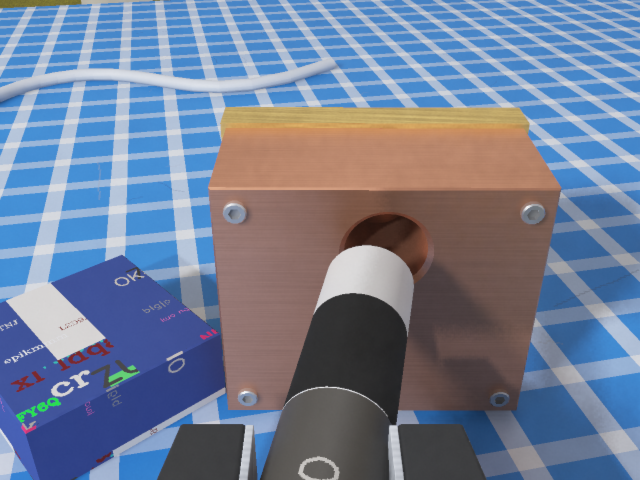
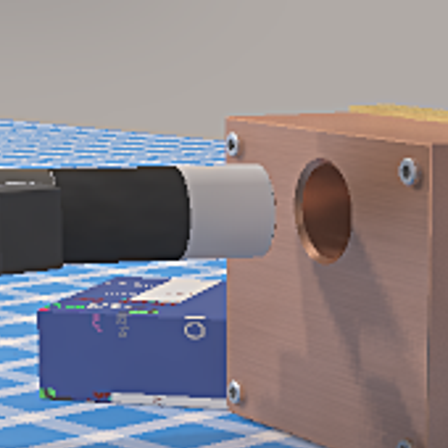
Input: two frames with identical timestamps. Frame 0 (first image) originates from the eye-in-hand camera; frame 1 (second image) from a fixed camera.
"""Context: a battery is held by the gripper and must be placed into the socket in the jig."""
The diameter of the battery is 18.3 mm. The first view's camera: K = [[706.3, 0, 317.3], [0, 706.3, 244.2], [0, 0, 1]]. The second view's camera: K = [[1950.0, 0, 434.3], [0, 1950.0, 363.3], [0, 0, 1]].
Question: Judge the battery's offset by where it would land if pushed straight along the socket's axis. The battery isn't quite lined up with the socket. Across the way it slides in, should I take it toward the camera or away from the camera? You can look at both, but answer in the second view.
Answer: toward
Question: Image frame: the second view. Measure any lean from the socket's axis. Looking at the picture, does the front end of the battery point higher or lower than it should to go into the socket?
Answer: lower
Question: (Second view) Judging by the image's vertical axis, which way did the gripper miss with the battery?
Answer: Up
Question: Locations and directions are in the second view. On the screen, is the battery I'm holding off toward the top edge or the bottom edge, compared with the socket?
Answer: top
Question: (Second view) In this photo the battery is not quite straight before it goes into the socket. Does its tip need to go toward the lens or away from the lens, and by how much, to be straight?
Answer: Away from the lens, 10°
